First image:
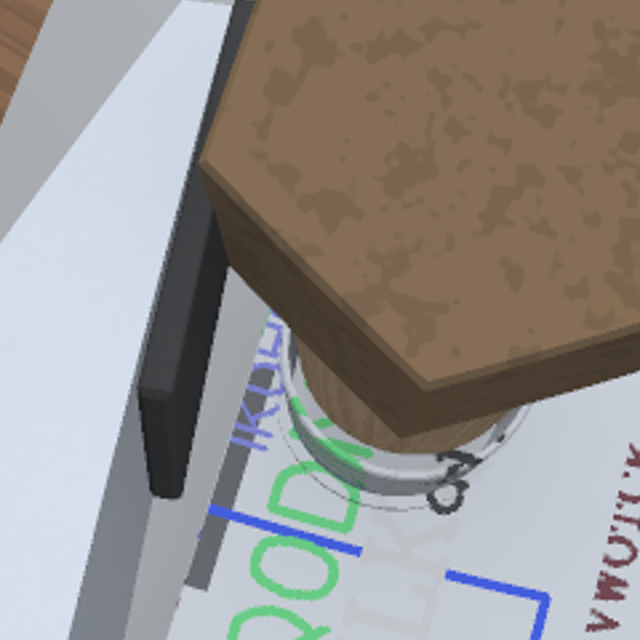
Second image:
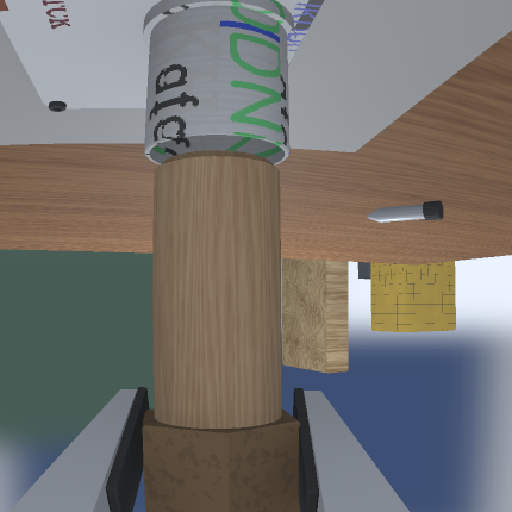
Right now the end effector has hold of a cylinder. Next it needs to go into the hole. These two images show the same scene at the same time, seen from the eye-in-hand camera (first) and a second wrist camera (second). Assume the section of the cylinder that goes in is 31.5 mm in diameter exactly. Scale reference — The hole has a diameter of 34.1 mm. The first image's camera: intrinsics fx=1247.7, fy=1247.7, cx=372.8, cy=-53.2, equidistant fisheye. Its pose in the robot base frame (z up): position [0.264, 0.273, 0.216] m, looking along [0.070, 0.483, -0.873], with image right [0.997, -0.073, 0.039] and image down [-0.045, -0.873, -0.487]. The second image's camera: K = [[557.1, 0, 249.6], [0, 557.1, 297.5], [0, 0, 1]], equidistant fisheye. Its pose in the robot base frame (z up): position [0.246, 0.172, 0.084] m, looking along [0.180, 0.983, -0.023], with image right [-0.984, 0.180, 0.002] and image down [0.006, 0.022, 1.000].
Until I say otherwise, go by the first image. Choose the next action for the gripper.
It's lined up and straight, so guide it straight in.
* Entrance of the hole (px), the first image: (412, 349)
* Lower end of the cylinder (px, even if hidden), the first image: (414, 343)
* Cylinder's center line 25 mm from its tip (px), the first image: (428, 302)
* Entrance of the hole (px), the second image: (217, 155)
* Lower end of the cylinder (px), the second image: (217, 165)
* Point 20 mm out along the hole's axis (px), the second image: (216, 233)
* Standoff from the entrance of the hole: 3 mm
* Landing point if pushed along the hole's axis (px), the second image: (217, 155)
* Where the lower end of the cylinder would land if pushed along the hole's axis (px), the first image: (412, 346)
